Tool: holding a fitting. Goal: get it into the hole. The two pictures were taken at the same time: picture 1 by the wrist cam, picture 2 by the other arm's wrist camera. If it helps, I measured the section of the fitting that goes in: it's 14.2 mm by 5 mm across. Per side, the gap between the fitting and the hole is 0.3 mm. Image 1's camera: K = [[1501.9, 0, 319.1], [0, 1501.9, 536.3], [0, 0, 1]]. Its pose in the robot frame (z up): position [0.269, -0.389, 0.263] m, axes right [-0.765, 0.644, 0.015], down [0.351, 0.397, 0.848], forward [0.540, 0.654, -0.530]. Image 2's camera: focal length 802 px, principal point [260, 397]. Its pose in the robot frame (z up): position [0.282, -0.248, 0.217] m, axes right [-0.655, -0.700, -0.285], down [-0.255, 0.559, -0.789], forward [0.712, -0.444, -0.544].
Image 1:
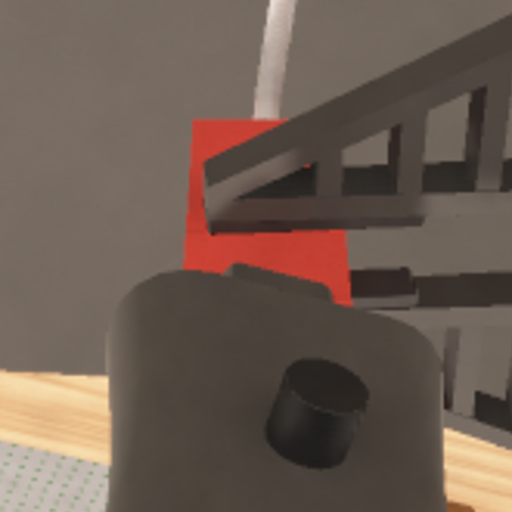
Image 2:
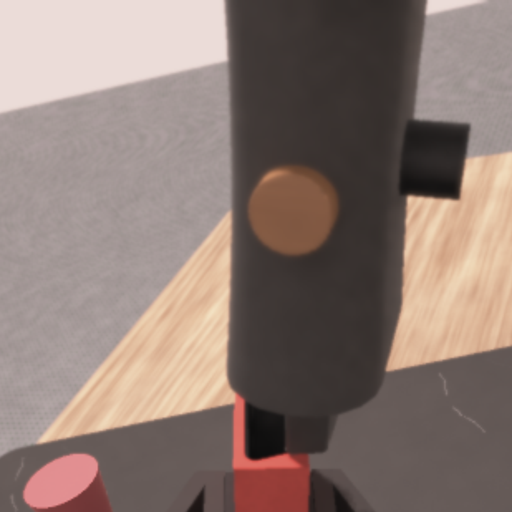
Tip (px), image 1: [275, 291]
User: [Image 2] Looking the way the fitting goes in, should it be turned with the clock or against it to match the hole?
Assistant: Against it
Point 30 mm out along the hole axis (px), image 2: [270, 200]
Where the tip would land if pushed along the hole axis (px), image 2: [316, 426]
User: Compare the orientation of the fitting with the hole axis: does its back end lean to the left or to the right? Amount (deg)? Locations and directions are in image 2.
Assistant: 0 deg
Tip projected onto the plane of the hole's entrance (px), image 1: [275, 290]
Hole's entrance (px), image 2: [269, 422]
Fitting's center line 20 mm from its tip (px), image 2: [322, 285]
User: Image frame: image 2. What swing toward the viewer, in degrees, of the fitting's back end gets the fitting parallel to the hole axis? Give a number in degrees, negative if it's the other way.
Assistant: 0
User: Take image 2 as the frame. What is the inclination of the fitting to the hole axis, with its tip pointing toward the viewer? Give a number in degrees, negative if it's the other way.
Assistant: 0
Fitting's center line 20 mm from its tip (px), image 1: [278, 403]
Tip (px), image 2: [316, 425]
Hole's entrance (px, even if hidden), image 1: [266, 337]
